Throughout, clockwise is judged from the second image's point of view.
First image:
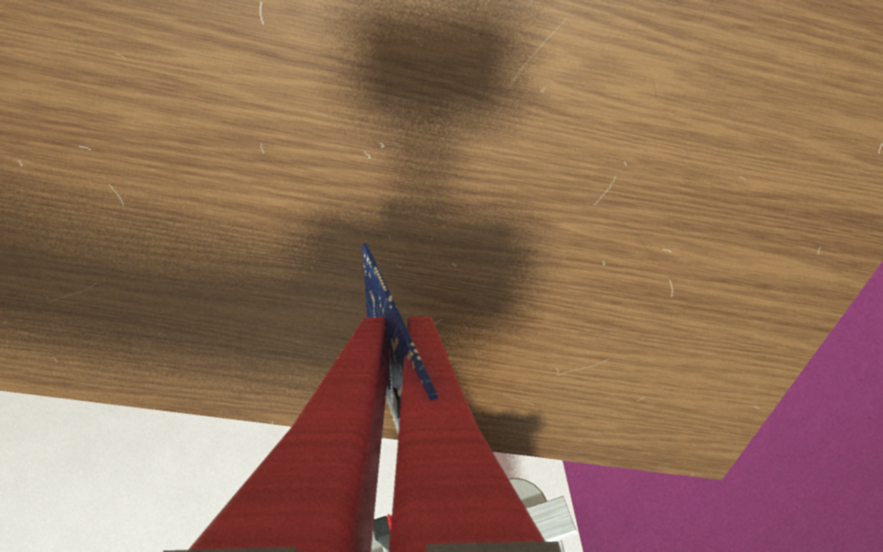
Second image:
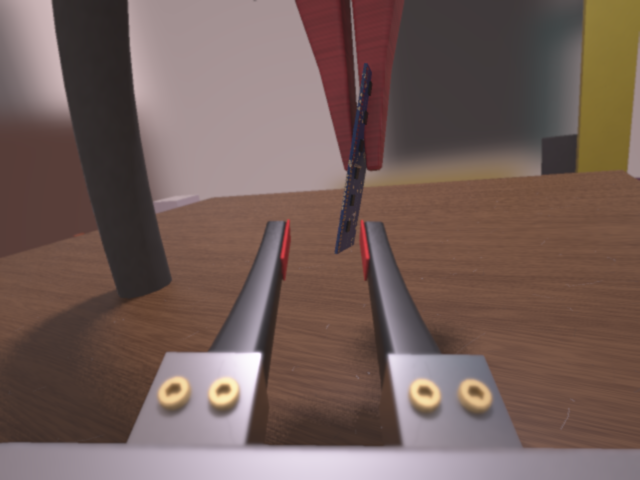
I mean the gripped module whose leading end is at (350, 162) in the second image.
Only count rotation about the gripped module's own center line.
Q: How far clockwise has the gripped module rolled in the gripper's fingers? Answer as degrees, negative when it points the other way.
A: 14.0
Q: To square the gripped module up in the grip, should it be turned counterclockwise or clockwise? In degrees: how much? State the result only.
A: 14.0° counterclockwise
